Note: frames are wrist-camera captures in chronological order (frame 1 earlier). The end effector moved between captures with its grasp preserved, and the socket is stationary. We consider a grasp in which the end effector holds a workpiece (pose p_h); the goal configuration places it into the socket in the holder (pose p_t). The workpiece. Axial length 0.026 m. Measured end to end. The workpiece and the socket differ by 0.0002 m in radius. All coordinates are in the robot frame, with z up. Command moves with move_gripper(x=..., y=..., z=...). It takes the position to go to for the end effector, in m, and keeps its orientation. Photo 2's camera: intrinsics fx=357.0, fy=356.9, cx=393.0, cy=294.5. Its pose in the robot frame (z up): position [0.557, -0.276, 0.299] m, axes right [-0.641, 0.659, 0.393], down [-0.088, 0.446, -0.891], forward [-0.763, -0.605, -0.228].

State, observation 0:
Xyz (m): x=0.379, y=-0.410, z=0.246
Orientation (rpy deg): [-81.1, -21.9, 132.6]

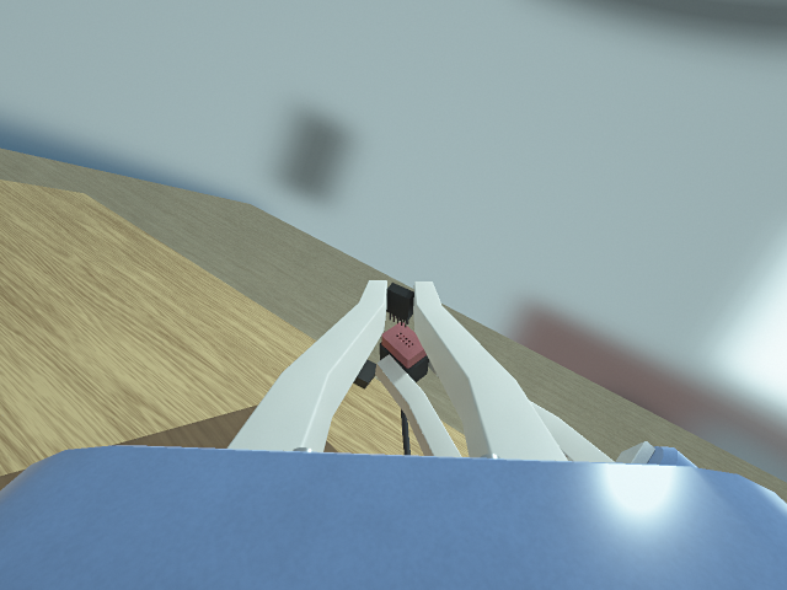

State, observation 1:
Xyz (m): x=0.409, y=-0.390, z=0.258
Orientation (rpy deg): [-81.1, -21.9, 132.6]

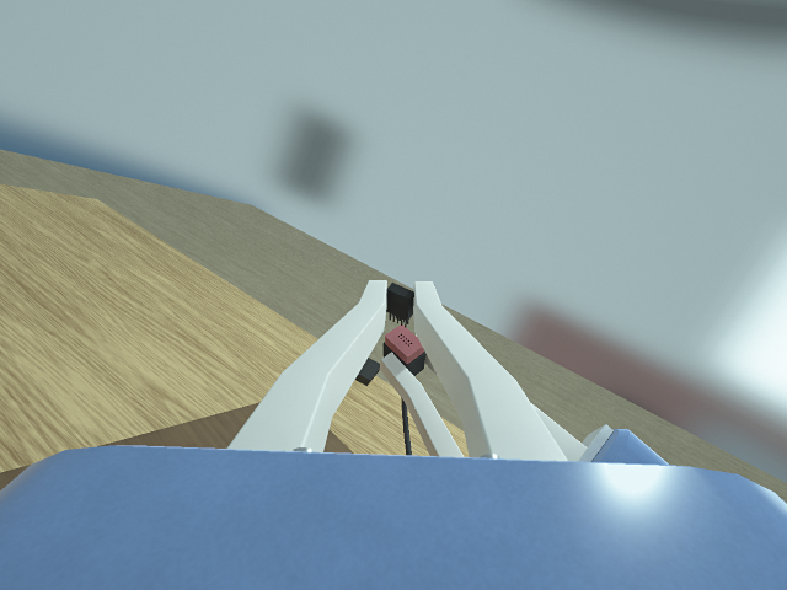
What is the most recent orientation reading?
[-81.1, -21.9, 132.6]
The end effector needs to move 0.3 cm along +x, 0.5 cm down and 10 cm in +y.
move_gripper(x=0.412, y=-0.290, z=0.253)
